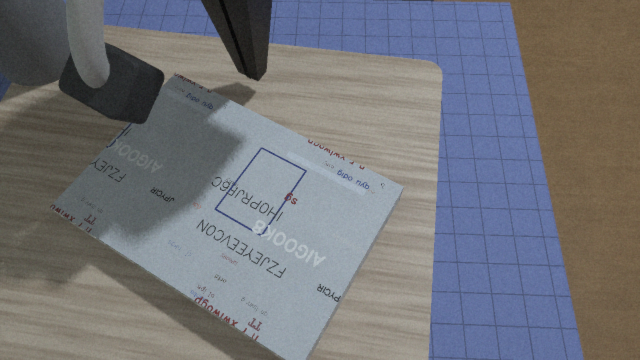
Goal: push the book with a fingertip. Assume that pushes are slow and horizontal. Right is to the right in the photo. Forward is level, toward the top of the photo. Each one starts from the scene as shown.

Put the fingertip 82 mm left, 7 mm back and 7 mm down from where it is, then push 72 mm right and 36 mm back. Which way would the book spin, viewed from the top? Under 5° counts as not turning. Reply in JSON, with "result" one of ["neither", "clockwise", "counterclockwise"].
{"result": "clockwise"}

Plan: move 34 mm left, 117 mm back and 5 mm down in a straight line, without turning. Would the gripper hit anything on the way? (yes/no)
yes

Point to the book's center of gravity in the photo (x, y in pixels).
[230, 203]

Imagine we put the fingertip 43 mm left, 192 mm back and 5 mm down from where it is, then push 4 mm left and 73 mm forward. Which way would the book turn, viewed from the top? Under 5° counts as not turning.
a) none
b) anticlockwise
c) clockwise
c

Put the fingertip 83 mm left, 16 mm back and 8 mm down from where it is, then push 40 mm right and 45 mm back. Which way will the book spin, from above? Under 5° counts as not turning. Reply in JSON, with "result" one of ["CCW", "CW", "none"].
{"result": "none"}

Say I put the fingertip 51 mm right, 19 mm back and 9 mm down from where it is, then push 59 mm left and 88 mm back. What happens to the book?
It slides along with almost no turn.

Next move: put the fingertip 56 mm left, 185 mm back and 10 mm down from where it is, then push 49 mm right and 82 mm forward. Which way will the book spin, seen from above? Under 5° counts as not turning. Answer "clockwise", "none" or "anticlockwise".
none

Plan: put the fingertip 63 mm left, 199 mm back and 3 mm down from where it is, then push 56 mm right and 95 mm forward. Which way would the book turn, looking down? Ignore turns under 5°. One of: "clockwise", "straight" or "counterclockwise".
straight

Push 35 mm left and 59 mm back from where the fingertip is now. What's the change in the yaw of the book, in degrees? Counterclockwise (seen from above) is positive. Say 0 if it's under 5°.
16
